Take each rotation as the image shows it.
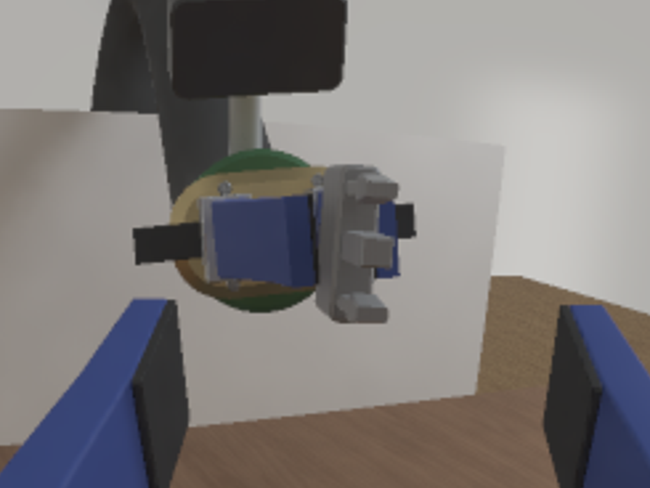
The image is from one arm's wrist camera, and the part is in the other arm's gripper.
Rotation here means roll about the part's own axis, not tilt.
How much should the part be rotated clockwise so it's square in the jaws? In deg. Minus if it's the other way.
-8
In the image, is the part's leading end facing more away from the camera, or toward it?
Toward
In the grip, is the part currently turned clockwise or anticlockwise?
Clockwise
